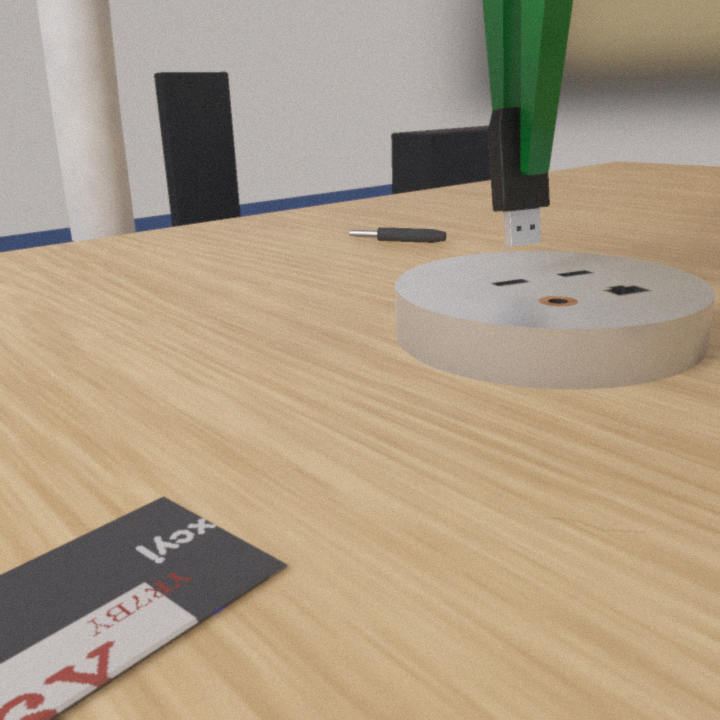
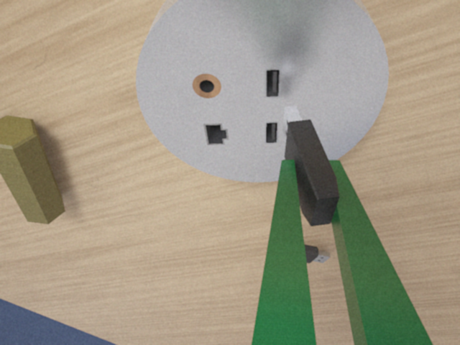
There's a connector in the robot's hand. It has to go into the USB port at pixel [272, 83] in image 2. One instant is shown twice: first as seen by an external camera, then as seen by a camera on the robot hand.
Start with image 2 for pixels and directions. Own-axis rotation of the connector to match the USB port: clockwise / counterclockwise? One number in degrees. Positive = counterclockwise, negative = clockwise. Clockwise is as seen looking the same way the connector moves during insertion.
2

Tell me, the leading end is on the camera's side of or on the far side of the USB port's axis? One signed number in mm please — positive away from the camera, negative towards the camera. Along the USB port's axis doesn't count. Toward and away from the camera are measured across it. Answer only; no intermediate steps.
9.2

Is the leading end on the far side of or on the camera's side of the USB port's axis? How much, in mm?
Far side, 9.2 mm

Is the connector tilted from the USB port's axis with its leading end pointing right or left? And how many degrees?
Left, 9°

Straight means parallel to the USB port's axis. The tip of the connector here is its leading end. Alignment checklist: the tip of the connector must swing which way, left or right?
right
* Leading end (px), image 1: (523,244)
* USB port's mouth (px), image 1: (510,282)
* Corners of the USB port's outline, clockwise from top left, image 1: (490,283), (522,278), (530,282), (498,286)
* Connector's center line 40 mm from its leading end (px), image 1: (516,124)
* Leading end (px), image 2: (289,118)
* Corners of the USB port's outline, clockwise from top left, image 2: (266,70), (279,69), (278,96), (266,96)
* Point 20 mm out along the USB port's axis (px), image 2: (274,116)
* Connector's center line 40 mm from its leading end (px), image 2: (319,198)
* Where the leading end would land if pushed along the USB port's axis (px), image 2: (287,100)
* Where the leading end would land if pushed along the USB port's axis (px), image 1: (521,275)

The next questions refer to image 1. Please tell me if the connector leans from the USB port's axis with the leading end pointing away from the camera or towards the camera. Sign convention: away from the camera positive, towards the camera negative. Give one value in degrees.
-8

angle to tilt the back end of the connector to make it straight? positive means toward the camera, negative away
+8°
